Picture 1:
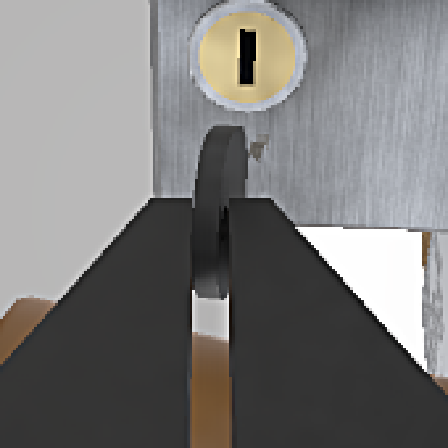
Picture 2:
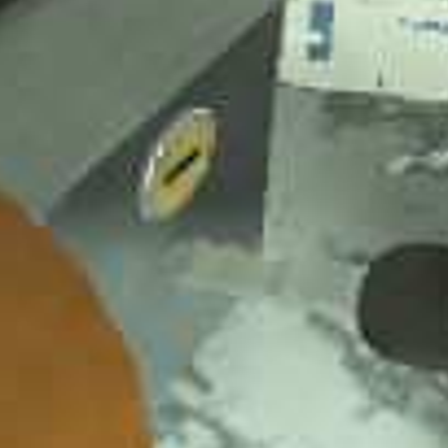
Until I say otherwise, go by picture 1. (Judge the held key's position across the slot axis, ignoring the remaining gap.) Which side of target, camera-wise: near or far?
Far.
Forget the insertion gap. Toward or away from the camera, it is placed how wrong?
Too far away from the camera
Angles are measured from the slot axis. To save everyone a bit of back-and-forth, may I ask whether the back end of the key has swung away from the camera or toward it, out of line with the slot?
Toward
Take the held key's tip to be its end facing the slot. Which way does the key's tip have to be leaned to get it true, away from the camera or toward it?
Toward
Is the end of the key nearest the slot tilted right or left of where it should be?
right
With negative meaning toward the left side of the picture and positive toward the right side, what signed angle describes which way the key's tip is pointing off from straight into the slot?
+8°
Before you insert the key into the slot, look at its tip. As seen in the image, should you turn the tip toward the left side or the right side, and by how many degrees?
The left side, 8 degrees
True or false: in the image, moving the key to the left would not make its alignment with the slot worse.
True
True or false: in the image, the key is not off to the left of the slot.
True
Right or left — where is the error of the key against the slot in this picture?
Right
